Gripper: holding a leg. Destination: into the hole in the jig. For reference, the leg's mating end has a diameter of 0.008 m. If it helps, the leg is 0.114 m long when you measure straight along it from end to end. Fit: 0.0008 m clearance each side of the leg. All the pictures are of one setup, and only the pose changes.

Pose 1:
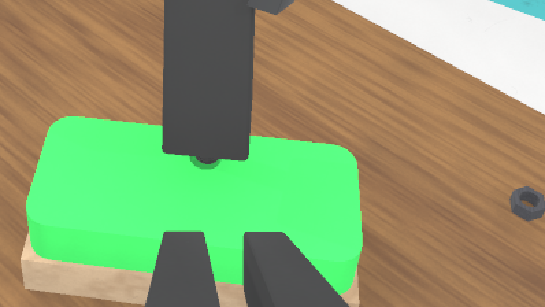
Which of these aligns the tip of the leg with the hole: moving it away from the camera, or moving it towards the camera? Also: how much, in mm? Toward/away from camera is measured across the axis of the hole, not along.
0 mm
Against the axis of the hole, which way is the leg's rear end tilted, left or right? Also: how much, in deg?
left, 1°
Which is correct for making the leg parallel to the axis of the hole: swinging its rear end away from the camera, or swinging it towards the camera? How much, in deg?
away, 4°
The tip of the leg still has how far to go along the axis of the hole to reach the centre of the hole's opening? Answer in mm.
1 mm

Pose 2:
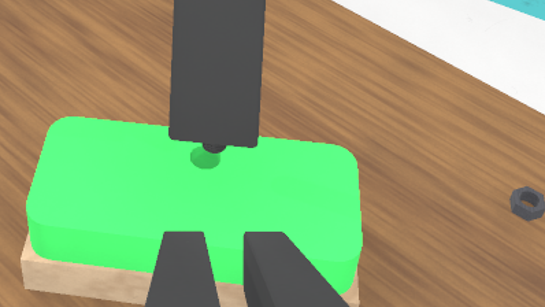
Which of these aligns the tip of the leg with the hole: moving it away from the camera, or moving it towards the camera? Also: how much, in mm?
away, 3 mm
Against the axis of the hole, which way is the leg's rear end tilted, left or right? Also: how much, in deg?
left, 1°
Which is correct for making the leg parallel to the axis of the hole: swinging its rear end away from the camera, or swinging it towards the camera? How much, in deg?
away, 3°
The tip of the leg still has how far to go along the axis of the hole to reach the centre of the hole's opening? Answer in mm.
10 mm

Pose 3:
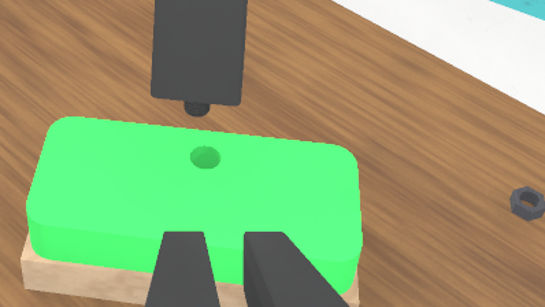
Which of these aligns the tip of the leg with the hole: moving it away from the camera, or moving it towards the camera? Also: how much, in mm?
towards, 1 mm
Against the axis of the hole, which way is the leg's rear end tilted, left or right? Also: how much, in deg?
0°
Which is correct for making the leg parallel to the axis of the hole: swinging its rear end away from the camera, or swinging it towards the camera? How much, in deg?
0°
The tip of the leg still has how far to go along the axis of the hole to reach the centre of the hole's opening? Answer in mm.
21 mm

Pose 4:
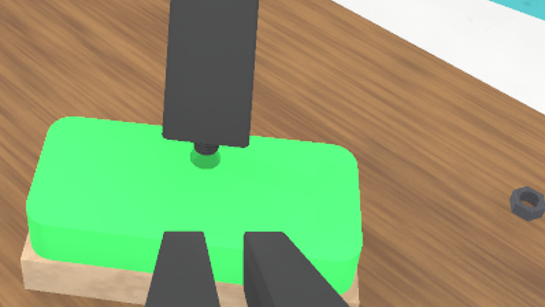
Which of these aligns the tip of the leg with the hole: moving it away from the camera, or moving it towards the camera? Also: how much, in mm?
0 mm
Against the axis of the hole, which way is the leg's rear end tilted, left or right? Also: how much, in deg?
0°
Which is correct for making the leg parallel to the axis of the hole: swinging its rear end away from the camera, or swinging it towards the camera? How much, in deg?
0°
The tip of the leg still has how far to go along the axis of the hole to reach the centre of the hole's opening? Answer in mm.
5 mm

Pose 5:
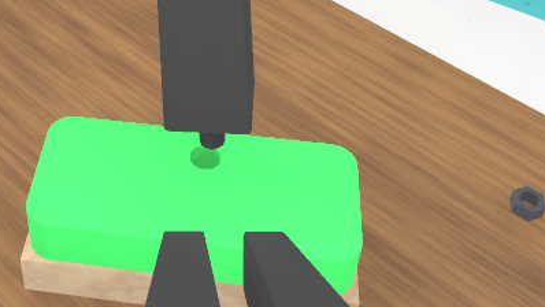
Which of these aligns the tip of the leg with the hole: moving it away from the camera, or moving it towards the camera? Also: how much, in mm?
0 mm
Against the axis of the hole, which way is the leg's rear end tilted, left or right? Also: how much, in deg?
left, 5°
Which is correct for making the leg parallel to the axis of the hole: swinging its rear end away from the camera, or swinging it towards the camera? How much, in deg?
towards, 4°
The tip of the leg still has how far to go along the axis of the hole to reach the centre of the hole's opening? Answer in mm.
7 mm

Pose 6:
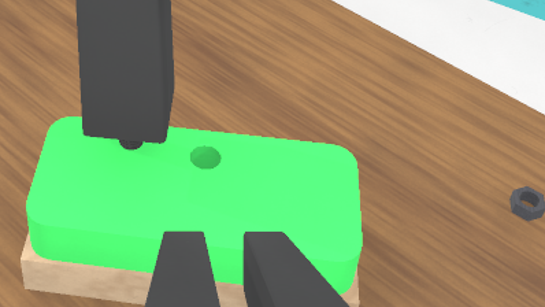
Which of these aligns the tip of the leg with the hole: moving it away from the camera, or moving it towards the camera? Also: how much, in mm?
towards, 5 mm
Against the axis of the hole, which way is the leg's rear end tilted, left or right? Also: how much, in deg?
left, 1°
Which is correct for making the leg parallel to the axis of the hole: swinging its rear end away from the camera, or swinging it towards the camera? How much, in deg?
away, 2°
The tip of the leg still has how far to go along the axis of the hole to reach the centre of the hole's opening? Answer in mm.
0 mm

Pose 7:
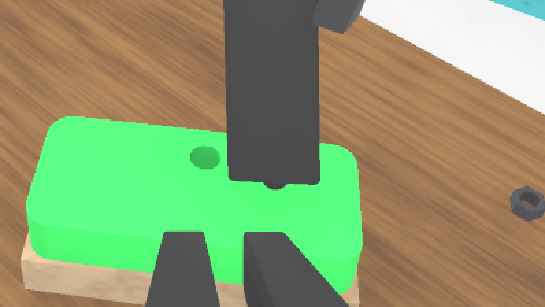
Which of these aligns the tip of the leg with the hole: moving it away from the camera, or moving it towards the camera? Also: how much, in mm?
away, 9 mm
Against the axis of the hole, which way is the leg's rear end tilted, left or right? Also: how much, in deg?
left, 6°
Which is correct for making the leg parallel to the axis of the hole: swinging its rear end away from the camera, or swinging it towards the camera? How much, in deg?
away, 3°
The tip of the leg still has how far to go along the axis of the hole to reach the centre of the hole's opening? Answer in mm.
5 mm

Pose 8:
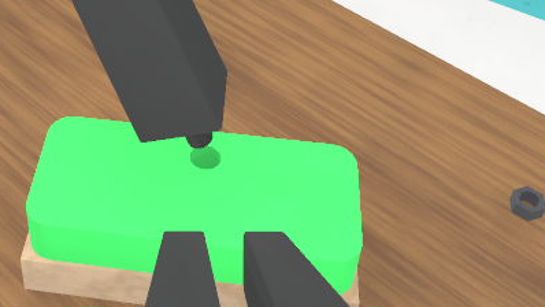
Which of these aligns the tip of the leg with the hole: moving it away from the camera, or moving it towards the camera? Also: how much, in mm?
away, 2 mm
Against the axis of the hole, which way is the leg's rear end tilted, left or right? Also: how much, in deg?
left, 21°
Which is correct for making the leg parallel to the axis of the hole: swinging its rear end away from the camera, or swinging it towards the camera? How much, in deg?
0°
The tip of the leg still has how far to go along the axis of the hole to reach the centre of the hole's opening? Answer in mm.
10 mm
